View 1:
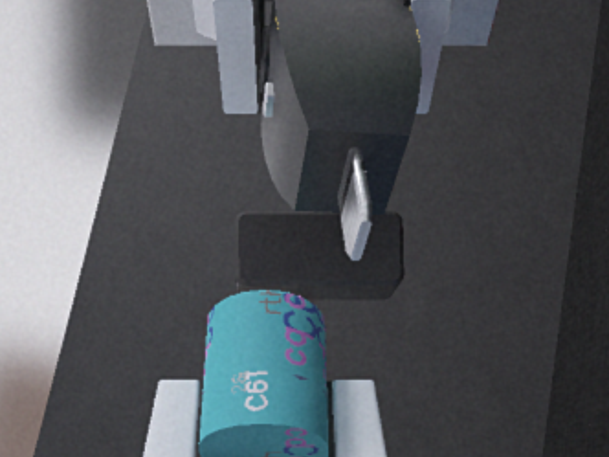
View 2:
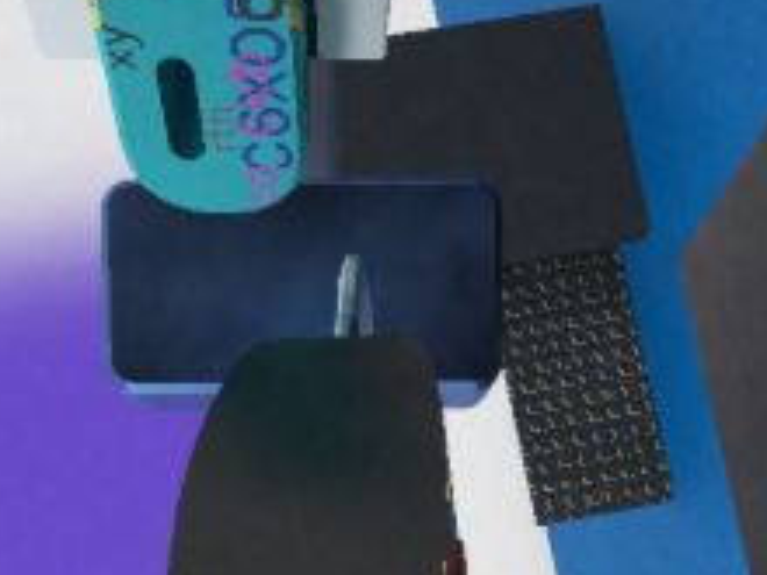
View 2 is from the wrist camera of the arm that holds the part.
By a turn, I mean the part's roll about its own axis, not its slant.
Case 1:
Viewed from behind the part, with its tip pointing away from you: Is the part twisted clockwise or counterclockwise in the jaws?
Counterclockwise
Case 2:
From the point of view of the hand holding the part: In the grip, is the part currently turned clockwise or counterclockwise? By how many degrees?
7° counterclockwise
